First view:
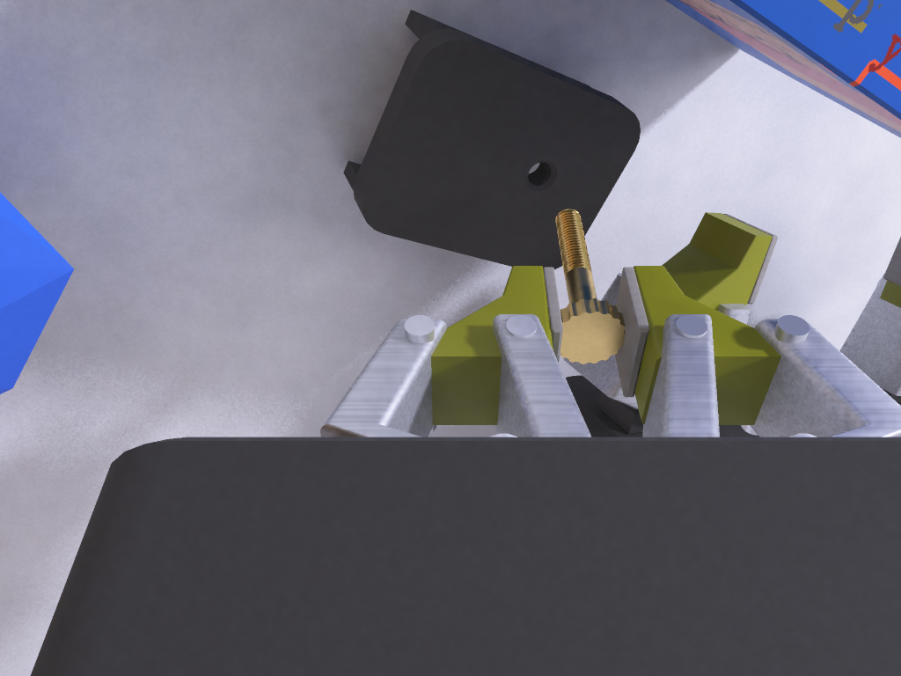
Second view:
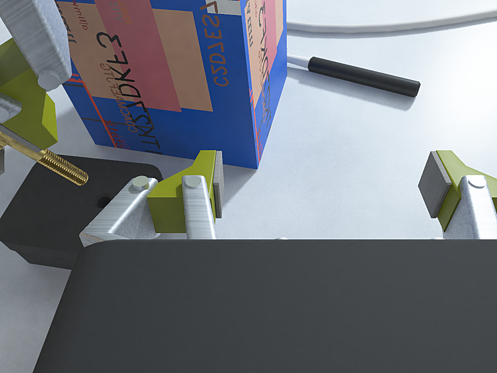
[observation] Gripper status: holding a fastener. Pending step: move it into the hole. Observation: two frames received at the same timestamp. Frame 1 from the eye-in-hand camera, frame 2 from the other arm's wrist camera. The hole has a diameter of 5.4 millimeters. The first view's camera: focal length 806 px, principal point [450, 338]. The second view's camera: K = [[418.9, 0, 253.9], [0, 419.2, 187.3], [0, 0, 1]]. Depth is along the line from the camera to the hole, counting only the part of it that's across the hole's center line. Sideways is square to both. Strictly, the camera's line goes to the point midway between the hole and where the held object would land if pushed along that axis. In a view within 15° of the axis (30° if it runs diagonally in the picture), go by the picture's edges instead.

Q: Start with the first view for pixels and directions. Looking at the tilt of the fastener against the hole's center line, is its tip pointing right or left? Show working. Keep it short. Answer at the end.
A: Tip at [568, 218]
30 mm back along its center line: [586, 321]
If it were straight, that would be at [647, 304]
The difference has a component of 55.4 px left
At about 6.01 px/mm, that's 55.4 / 6.01 = 9.2 mm
Its back end leans asin(9.2 / 30) = 18° that way, so its tip points right
So: right
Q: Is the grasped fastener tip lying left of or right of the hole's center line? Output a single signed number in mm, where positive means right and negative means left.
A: -1.9
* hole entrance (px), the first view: [541, 175]
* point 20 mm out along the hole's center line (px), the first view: [585, 222]
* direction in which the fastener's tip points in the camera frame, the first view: [0.00, -0.69, 0.73]
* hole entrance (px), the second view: [103, 200]
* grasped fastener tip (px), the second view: [82, 179]
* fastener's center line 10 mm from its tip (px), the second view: [60, 166]
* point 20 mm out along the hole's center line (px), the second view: [81, 166]
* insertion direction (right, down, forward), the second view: [0.07, 0.59, 0.81]
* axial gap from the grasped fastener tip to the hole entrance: 15.4 mm
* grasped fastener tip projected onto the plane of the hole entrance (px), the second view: [99, 204]
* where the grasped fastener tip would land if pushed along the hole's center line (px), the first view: [535, 182]
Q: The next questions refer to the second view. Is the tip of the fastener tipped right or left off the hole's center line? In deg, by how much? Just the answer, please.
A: 20° right
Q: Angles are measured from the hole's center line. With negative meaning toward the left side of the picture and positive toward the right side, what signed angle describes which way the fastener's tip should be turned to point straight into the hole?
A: -20°
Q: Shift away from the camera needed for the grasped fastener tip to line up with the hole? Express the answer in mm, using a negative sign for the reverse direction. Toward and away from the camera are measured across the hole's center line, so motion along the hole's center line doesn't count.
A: 0.8
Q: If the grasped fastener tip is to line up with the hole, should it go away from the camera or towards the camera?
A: away
